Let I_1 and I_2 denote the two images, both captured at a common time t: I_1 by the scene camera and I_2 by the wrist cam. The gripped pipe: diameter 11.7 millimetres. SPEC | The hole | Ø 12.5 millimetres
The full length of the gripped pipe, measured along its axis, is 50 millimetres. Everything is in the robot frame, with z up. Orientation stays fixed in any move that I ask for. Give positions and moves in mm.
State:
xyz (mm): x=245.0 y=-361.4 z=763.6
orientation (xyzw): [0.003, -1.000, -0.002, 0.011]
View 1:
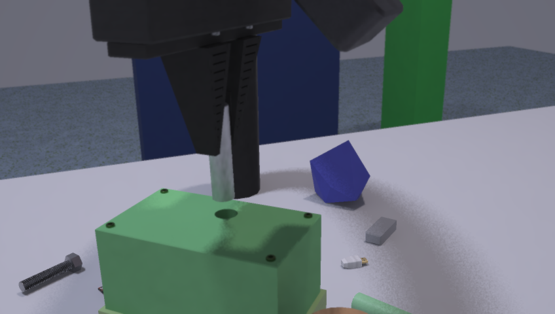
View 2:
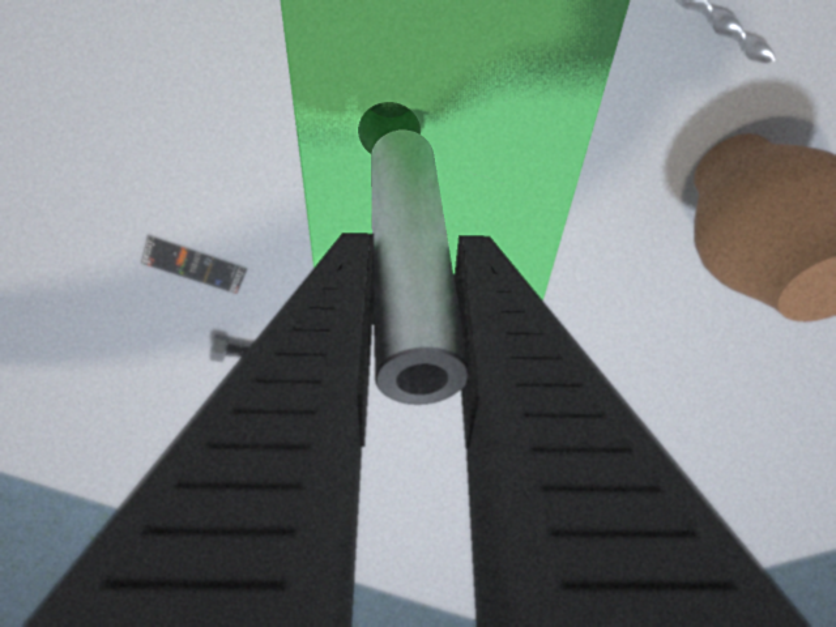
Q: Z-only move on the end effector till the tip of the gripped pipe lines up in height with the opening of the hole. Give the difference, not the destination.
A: x=0.0 y=0.0 z=-10.7
